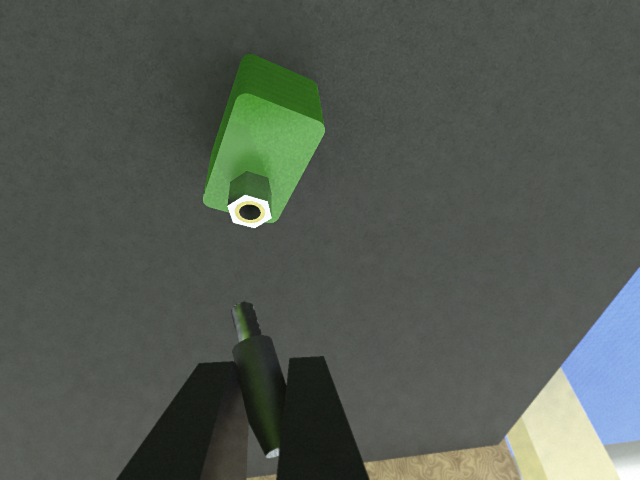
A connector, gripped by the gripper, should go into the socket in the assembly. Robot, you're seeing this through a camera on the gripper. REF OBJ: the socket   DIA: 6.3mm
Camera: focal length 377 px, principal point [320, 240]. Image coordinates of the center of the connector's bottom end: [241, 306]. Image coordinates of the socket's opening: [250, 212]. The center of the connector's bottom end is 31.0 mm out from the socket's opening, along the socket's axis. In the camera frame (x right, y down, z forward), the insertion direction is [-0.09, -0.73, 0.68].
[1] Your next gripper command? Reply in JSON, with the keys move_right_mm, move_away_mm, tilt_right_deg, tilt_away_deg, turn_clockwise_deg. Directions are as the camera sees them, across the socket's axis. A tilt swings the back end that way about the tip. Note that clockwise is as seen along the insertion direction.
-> {"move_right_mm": 0.7, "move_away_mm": -2.3, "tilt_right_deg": -16, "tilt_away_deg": 1, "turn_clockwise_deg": 0}
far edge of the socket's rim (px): [249, 219]
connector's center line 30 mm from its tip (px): [276, 433]
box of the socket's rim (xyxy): [239, 204, 260, 219]
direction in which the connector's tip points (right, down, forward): [-0.35, -0.71, 0.61]
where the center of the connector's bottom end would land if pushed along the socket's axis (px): [247, 217]
